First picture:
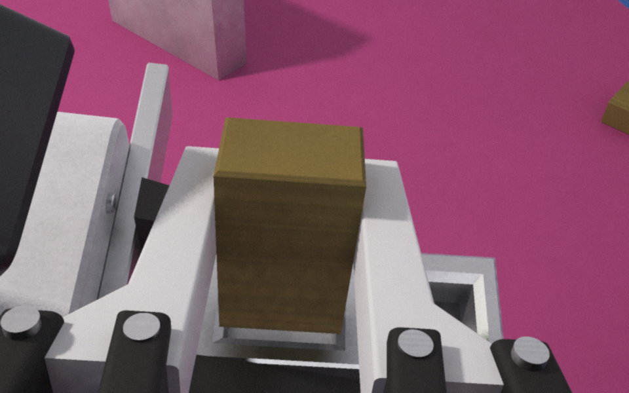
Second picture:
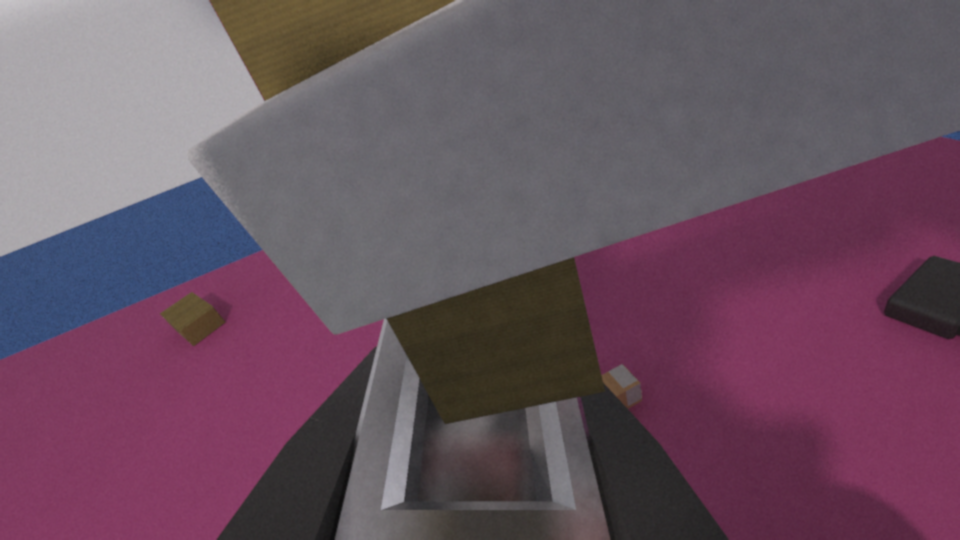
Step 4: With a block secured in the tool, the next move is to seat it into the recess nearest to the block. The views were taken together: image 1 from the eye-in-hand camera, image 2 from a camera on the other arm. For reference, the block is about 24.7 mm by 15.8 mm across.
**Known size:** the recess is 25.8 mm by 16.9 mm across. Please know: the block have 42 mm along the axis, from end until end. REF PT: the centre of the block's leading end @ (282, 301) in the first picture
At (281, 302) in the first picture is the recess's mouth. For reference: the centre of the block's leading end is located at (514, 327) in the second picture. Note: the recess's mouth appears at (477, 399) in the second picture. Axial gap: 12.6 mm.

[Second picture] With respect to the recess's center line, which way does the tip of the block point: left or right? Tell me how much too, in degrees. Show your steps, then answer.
Tip at (514, 327)
30 mm back along its center line: (423, 71)
If it were straight, that would be at (533, 52)
The difference has a component of 109.3 px left
At about 12.0 px/mm, that's 109.3 / 12.0 = 9.1 mm
Its back end leans asin(9.1 / 30) = 18° that way, so its tip points right
Answer: 18 degrees right

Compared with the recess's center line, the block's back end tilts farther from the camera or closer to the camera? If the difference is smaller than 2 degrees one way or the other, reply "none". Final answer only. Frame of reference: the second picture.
none

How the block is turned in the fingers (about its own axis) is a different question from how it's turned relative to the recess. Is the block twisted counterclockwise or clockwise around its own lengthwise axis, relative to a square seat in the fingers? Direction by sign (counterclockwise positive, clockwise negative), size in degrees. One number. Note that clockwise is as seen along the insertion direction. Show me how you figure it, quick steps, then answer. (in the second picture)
Across its tip, its midline runs from (457, 341) to (574, 313)
Square in the fingers, that would run from (457, 341) to (574, 313)
So it's rolled about 0°
Answer: 0

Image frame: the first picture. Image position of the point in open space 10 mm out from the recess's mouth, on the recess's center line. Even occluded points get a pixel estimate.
(283, 286)

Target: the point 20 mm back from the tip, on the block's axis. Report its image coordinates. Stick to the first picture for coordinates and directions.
(286, 236)

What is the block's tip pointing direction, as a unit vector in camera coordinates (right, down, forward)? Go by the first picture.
[-0.07, 0.73, 0.68]

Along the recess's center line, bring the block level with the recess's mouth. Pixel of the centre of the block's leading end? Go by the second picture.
(510, 398)

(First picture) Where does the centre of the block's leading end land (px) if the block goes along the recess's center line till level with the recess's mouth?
(280, 321)

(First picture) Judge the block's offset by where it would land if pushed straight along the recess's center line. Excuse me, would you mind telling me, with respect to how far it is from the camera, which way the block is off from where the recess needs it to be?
Too near the camera

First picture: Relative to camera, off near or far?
Near
